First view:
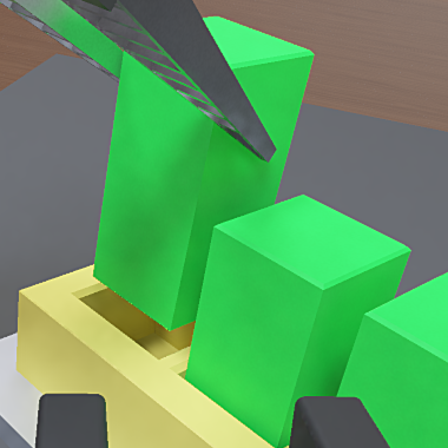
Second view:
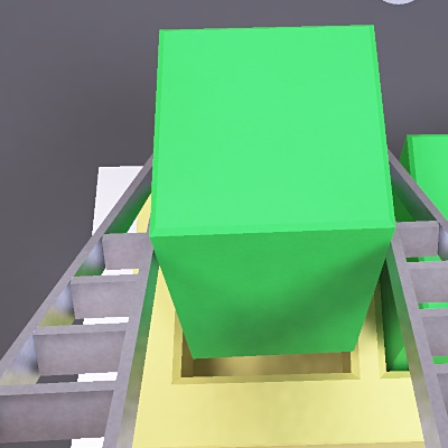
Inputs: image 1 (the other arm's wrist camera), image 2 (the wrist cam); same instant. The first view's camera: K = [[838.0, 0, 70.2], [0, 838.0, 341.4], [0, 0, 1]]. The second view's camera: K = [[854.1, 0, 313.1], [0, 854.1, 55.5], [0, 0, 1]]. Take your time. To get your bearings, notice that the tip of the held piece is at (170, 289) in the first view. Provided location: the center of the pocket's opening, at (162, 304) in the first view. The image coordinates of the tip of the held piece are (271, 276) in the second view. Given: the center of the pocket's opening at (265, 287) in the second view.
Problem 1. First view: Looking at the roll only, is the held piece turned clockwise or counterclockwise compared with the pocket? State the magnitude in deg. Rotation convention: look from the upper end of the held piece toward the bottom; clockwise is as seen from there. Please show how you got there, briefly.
Across its bottom, its midline runs from (134, 266) to (208, 315)
Matched to the pocket, that would run from (135, 265) to (207, 315)
So it's rolled about 1° counterclockwise
Answer: 1° counterclockwise
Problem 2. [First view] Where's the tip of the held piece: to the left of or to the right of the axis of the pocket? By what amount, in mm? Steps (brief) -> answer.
Bottom at (170, 289), pocket at (162, 304)
Gap along the axis ≈ 7.0 mm
Pushed straight in, it lands at (167, 306)
Its miss has a component of 4.9 px right
Scale that way ≈ 2.82 px/mm
Offset = 4.9 / 2.82 = 1.7 mm
Answer: 1.7 mm right
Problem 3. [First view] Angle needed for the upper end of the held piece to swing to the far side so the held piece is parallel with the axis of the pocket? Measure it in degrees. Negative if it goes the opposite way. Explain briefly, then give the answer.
If it were straight, the held piece would be seen about 58° from end-on
It's seen about 60° from end-on
Its upper end leans 60 - 58 = 2° to the far side, so its bottom points to the near side
Answer: -2
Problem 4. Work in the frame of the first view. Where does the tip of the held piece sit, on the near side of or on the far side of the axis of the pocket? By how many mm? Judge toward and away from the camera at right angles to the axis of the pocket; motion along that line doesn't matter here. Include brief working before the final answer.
The first view: bottom at (170, 289), pocket at (162, 304)
The second view: bottom at (271, 276), pocket at (265, 287)
Let g be the gap along the axis, d the offset away from the first view's camera, and s the offset to the right in the first view
s ≈ 1.7 mm
In the first view it looks 5.6 mm out along the axis: 0.84 g + 0.54 d = 5.6
In the second view it looks 1.6 mm across the axis (right is positive): -0.62 d + 0.78 s = 1.6
Solving: g = 7.0 mm, d = -0.4 mm
Answer: 0.4 mm to the near side
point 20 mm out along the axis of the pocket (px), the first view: (170, 256)
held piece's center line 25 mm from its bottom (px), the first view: (182, 226)
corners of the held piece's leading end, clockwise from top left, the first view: (96, 279), (170, 253), (244, 300), (169, 331)
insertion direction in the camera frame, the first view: [-0.07, 0.81, 0.59]
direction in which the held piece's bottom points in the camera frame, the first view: [-0.10, 0.81, 0.57]
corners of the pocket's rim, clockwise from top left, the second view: (187, 210), (343, 207), (352, 371), (179, 376)
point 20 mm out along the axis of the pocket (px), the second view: (264, 266)
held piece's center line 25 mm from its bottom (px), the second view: (271, 243)
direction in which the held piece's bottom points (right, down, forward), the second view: [-0.04, 0.53, 0.85]
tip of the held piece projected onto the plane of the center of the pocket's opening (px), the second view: (271, 284)
